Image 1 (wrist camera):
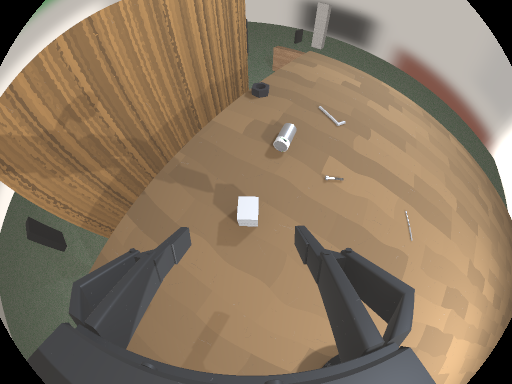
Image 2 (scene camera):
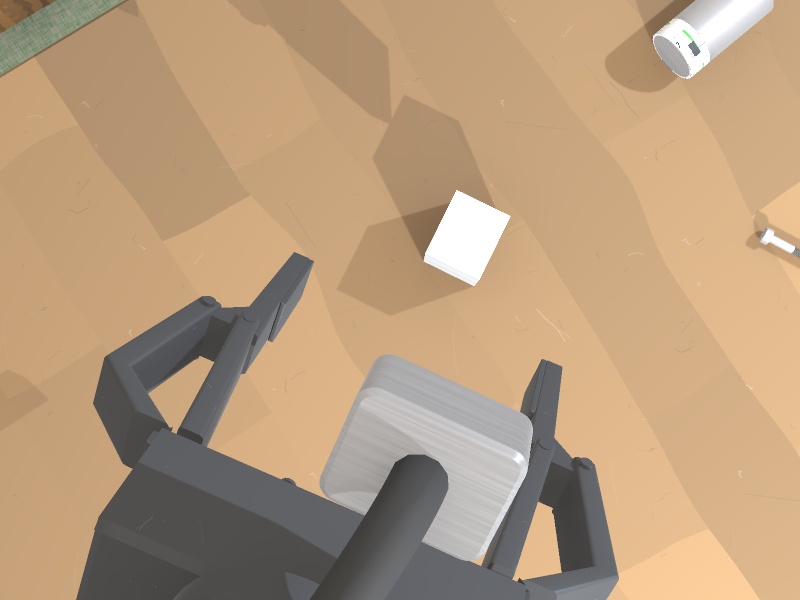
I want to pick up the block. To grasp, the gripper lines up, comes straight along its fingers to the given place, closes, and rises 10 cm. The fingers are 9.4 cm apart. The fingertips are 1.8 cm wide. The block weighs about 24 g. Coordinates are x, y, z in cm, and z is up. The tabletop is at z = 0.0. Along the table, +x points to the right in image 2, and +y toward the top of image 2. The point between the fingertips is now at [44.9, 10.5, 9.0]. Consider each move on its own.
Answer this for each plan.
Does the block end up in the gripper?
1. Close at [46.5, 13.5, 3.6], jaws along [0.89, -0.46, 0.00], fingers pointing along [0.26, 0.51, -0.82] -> No
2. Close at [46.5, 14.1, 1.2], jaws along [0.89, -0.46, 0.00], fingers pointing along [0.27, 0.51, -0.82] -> Yes
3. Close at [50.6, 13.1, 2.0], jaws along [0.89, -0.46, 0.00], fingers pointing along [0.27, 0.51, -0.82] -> No
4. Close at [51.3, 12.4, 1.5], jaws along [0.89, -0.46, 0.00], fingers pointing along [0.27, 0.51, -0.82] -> No
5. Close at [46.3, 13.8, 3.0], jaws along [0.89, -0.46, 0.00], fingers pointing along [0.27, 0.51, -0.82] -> Yes
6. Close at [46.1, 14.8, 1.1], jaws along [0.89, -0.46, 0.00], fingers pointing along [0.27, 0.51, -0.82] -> Yes
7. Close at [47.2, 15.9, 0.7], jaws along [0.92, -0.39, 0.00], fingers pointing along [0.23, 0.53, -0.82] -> Yes
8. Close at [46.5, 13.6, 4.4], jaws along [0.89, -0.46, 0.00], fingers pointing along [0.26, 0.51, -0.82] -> No
